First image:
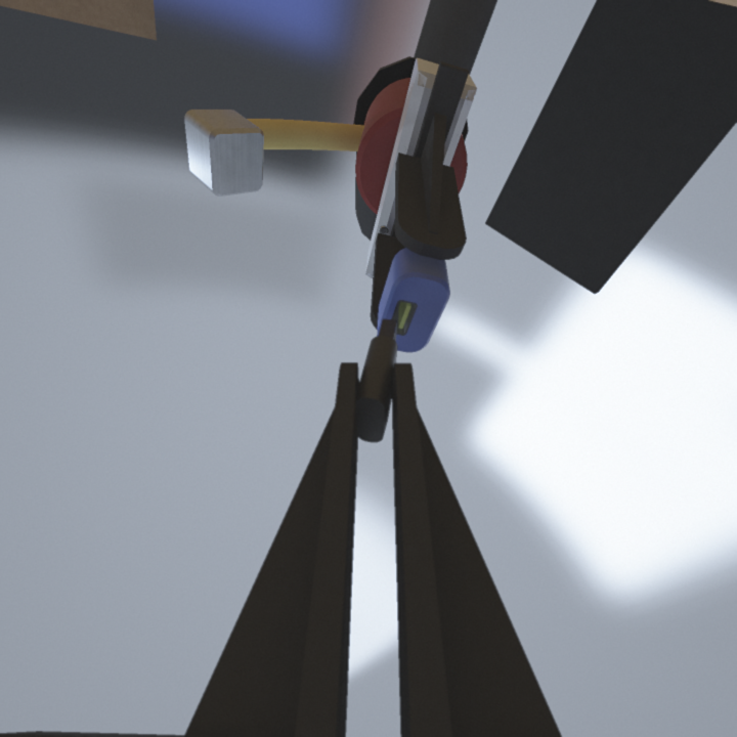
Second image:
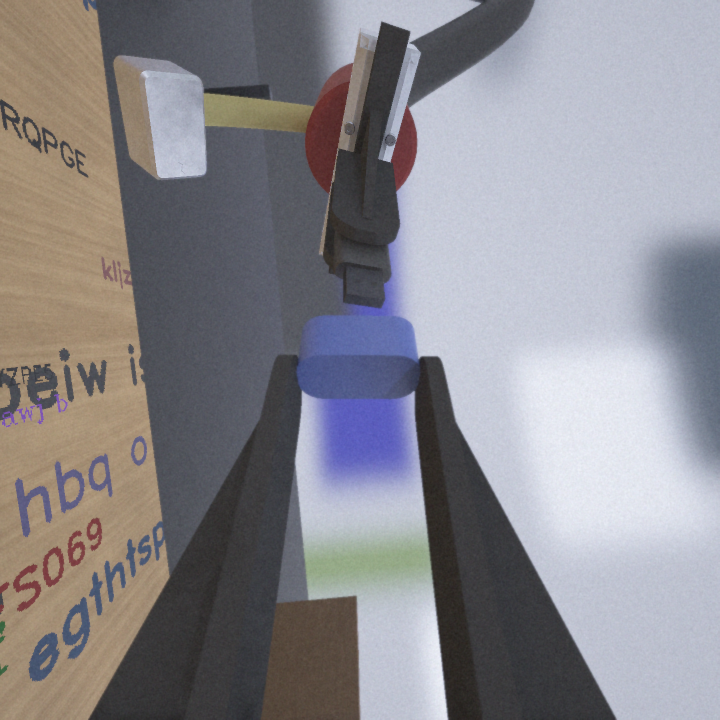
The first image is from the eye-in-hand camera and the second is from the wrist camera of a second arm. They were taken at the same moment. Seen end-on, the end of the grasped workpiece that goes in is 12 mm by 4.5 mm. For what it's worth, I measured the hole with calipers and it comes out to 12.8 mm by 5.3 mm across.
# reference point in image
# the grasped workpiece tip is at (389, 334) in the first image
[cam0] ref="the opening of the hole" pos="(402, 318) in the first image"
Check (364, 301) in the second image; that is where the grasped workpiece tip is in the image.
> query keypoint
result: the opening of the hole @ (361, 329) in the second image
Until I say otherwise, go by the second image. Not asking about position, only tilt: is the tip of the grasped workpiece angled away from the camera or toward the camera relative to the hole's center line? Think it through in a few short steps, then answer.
Tip at (364, 301)
20 mm back along its center line: (361, 257)
If it were straight, that would be at (363, 263)
The difference has a component of 6.5 px toward the camera
At about 2.64 px/mm, that's 6.5 / 2.64 = 2.5 mm
Its tail end leans asin(2.5 / 20) = 7° that way, so its tip points away from the camera
=> away
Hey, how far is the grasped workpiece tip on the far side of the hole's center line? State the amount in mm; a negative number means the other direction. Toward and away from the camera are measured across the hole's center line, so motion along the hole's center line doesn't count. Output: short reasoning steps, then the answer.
The second image: tip at (364, 301), hole at (361, 329)
The first image: tip at (389, 334), hole at (402, 318)
Let g be the gap along the axis, d the offset away from the second image's camera, and s the offset to the right in the second image
s ≈ 1.0 mm
In the second image it looks 8.4 mm out along the axis: 0.68 g - 0.73 d = 8.4
In the first image it looks -3.9 mm across the axis (right is positive): 0.95 d - 0.31 s = -3.9
Solving: g = 8.3 mm, d = -3.8 mm
=> -3.8
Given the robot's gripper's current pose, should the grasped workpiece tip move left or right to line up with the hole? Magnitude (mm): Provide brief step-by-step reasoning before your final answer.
Tip at (364, 301), hole at (361, 329)
Gap along the axis ≈ 8.2 mm
Pushed straight in, it lands at (364, 319)
Its miss has a component of 3.4 px right
Scale that way ≈ 3.49 px/mm
Offset = 3.4 / 3.49 = 1.0 mm
=> left, 1.0 mm
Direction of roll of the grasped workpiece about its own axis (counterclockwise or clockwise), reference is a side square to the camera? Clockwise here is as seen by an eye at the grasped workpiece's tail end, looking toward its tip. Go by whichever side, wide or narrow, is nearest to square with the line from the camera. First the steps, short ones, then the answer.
Across its tip, its midline runs from (344, 298) to (383, 304)
Square to the camera, that would run from (344, 302) to (384, 300)
So it's rolled about 17° counterclockwise
=> counterclockwise
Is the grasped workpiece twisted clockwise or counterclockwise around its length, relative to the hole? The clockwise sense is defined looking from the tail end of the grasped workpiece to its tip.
counterclockwise
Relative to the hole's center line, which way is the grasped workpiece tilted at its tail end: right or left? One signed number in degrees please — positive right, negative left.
-1
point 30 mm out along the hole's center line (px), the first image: (401, 388)
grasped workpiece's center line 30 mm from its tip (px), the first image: (373, 407)
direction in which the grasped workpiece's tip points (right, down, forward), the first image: [0.18, -0.68, 0.72]
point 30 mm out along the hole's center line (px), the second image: (360, 270)
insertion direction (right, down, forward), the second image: [0.01, 0.74, -0.68]
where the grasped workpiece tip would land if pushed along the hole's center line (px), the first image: (389, 317)
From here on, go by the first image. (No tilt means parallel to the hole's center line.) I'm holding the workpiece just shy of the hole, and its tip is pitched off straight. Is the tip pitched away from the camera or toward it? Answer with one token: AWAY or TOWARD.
AWAY
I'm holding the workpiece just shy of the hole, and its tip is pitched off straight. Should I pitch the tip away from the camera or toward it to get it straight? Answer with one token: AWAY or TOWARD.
TOWARD
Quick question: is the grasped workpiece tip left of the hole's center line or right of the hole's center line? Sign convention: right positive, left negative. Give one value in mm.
-4.0
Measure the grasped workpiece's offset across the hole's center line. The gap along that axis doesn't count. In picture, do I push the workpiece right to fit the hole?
Yes
